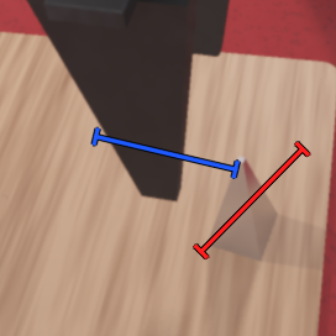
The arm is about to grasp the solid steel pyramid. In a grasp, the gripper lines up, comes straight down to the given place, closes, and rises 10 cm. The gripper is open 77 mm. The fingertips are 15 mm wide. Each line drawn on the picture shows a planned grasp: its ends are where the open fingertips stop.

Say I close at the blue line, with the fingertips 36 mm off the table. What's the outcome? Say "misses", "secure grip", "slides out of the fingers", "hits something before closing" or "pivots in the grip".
hits something before closing
